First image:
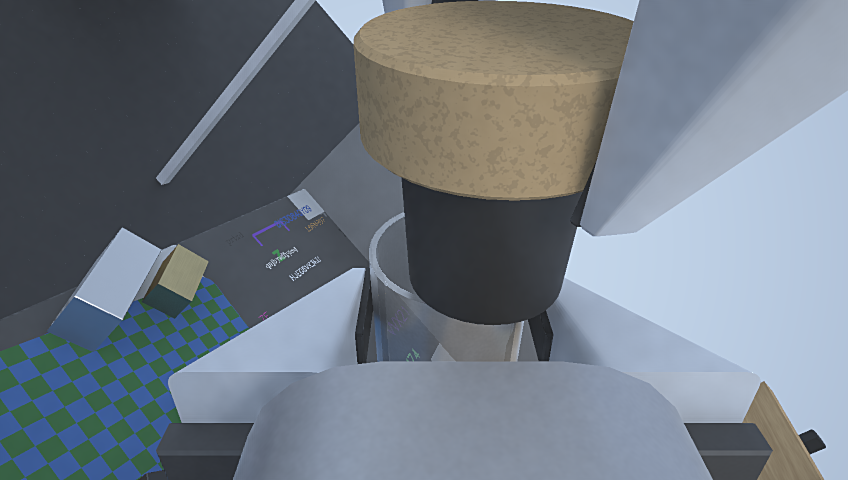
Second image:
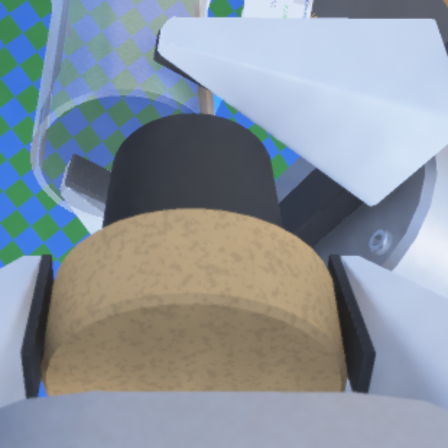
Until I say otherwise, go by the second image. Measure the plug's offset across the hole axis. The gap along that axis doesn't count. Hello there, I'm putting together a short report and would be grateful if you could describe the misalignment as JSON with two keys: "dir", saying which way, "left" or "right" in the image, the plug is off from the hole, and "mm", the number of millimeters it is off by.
{"dir": "right", "mm": 12.9}
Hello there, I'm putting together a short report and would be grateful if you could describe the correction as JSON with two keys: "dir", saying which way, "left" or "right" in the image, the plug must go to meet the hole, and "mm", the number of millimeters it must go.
{"dir": "left", "mm": 12.9}
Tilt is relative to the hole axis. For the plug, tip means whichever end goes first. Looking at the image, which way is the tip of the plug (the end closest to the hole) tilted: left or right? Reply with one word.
right
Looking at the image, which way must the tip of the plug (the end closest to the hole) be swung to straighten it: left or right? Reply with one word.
left
